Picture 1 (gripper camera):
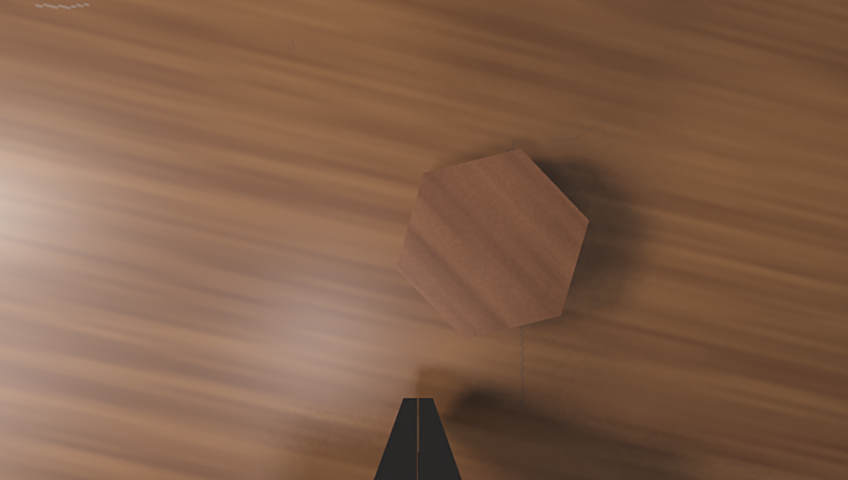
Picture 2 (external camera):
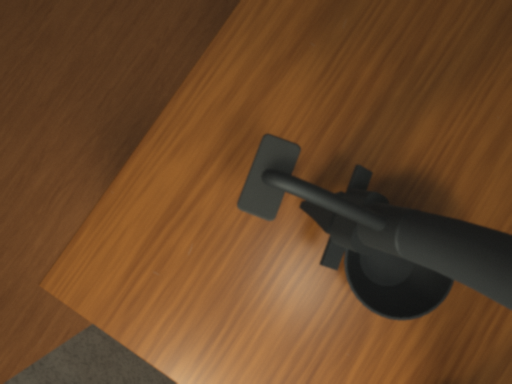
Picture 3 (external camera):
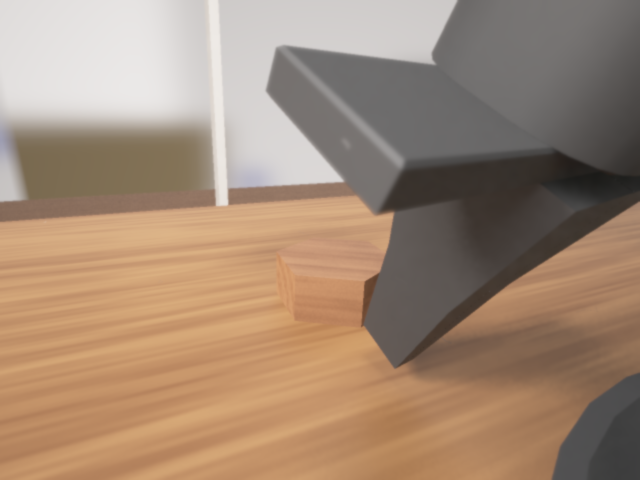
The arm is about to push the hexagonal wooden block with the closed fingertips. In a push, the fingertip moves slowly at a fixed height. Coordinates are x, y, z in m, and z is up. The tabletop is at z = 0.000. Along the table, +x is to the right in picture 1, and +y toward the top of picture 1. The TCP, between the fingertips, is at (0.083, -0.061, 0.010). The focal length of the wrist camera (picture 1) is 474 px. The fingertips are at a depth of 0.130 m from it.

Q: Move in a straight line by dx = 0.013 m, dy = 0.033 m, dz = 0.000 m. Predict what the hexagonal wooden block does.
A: It slides along with almost no turn.
